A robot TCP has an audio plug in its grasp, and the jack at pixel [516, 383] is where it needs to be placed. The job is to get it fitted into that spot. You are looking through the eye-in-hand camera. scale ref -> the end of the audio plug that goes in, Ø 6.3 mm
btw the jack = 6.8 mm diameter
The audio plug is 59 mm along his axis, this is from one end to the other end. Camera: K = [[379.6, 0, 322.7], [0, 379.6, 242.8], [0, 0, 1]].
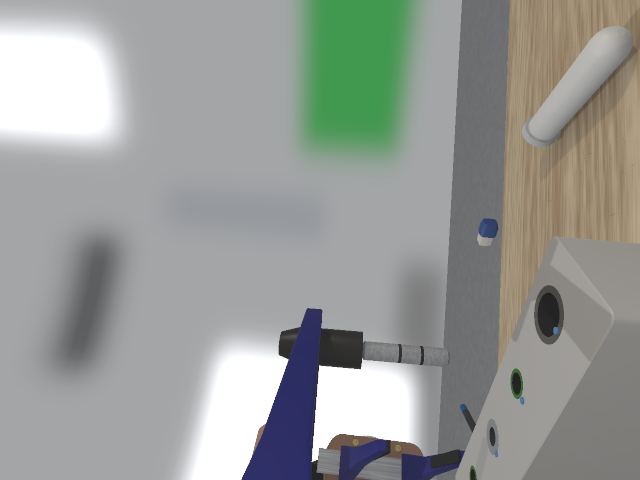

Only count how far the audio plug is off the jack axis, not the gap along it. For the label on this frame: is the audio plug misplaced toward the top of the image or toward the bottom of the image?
Top

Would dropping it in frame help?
Yes

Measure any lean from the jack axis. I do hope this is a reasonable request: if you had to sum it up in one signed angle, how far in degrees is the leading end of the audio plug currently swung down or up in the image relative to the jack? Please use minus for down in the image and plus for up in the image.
+2°

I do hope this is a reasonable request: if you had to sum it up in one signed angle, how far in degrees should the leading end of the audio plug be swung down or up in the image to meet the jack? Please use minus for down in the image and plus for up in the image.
-2°

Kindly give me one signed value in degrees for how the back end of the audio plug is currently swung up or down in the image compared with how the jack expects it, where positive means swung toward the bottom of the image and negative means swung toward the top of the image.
+2°

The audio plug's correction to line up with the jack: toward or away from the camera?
Toward

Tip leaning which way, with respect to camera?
Away from the camera.
